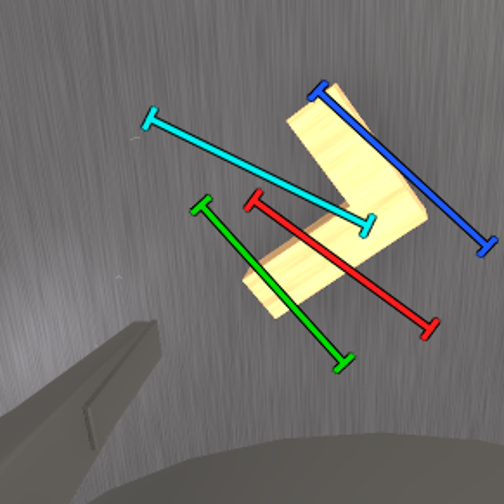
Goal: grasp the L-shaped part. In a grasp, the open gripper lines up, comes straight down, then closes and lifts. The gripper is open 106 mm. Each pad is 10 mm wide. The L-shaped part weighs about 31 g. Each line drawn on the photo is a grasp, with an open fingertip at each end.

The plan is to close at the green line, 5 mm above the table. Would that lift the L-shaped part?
Yes.
